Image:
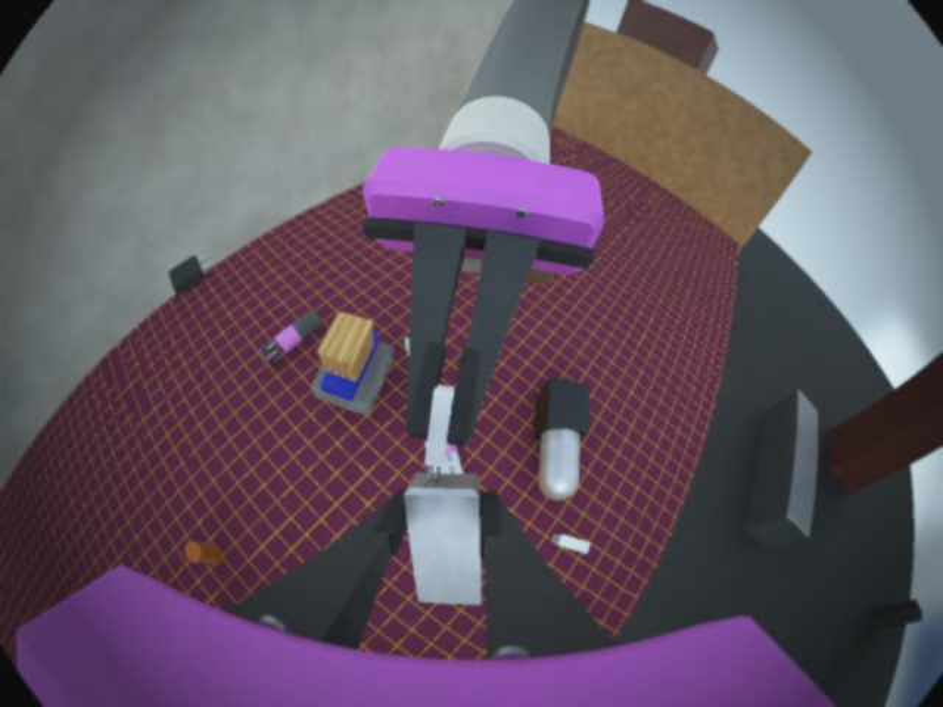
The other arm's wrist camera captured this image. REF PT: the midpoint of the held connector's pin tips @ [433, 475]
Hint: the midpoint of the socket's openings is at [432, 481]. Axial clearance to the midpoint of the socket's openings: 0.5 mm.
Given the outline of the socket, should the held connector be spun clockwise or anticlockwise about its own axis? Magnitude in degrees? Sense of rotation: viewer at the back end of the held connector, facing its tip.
Unclear from this view: somewhere between 31 degrees clockwise and 10 degrees anticlockwise. I'd look again from closer, or from another side.

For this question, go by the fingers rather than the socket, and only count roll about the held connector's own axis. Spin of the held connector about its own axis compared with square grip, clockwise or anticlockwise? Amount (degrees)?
Unclear from this view: probably between 21 degrees clockwise and 19 degrees anticlockwise. A closer look or another angle would help.

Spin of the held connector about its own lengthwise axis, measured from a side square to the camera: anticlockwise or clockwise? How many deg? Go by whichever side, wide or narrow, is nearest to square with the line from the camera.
Hard to tell from this view: probably between 36 degrees clockwise and 4 degrees anticlockwise. I'd look again from closer, or from another side.
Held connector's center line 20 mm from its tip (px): [440, 423]
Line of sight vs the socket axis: 63 degrees
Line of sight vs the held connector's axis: 63 degrees
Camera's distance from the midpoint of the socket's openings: 12.3 cm
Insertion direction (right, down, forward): [0.01, 0.99, 0.12]
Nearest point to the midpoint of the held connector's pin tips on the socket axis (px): [432, 480]
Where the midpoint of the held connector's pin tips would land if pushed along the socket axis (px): [433, 477]
